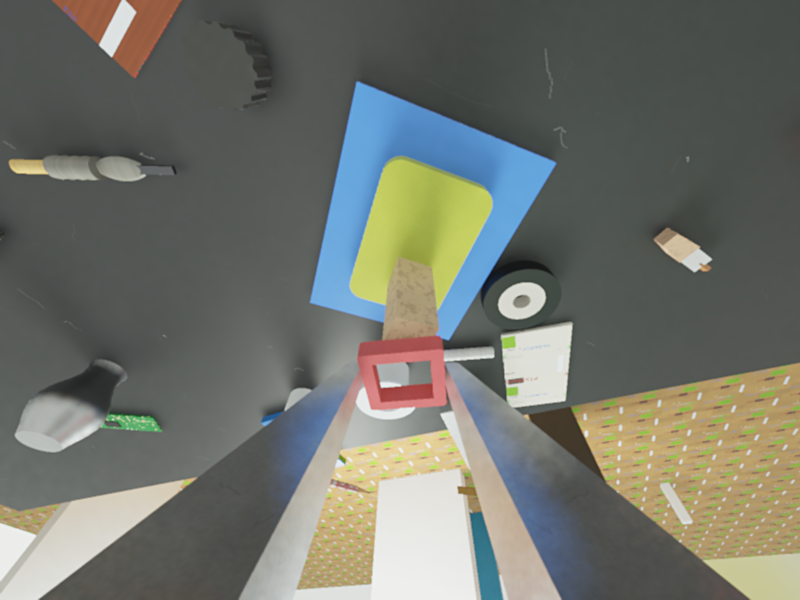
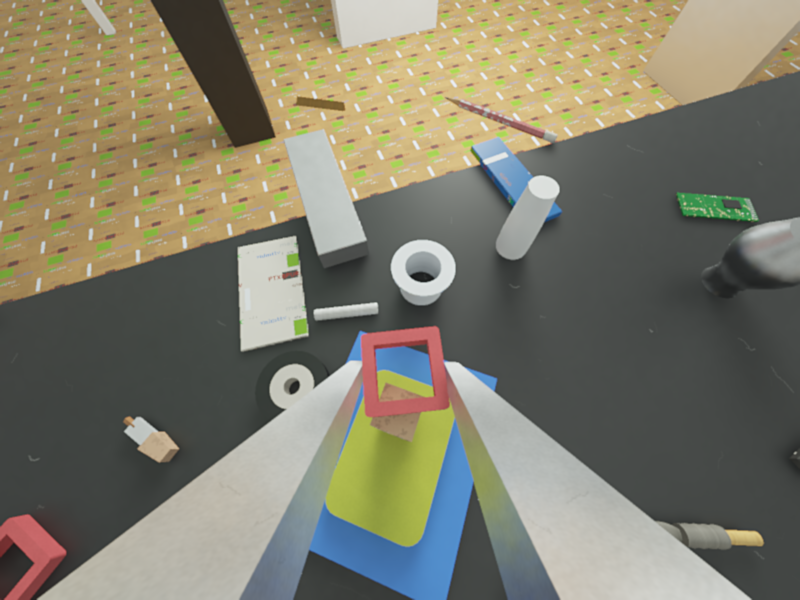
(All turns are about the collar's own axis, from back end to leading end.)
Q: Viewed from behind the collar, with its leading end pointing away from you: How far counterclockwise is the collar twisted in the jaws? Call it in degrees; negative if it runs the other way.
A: 7

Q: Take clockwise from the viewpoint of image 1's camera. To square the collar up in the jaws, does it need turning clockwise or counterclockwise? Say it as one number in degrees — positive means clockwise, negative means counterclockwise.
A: 7

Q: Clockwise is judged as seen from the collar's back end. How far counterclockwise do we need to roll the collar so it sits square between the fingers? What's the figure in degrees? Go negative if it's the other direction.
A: -7

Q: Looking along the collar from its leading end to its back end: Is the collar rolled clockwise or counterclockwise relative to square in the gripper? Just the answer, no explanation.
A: Clockwise
